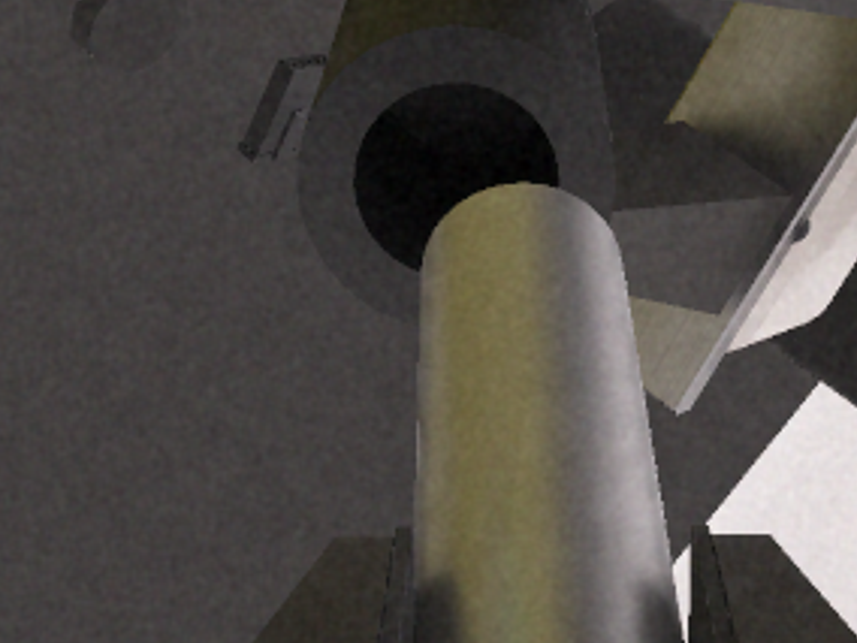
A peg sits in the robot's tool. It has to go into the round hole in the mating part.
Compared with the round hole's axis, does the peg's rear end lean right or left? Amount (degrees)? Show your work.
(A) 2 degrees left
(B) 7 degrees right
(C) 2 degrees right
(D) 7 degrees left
Tip at (522, 275)
30 mm back along its center line: (539, 534)
If it were straight, that would be at (524, 478)
The difference has a component of 18.0 px right
At about 19.71 px/mm, that's 18.0 / 19.71 = 0.9 mm
Its rear end leans asin(0.9 / 30) = 2° that way, so its tip points left
So: C

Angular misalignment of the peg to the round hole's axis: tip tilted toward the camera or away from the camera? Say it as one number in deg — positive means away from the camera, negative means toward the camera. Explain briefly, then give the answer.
Tip at (522, 275)
30 mm back along its center line: (539, 534)
If it were straight, that would be at (524, 478)
The difference has a component of 57.1 px away from the camera
At about 17.75 px/mm, that's 57.1 / 17.75 = 3.2 mm
Its rear end leans asin(3.2 / 30) = 6° that way, so its tip points toward the camera
So: -6

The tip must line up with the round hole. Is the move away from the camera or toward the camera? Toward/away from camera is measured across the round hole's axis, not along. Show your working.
Tip at (522, 275), round hole at (456, 182)
Gap along the axis ≈ 22.2 mm
Pushed straight in, it lands at (520, 172)
Its miss has a component of 13.3 px toward the camera
Scale that way ≈ 13.12 px/mm
Offset = 13.3 / 13.12 = 1.0 mm
So: away
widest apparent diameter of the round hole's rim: 206 px
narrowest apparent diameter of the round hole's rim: 195 px
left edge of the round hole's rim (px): (353, 179)
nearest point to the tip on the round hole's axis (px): (448, 288)
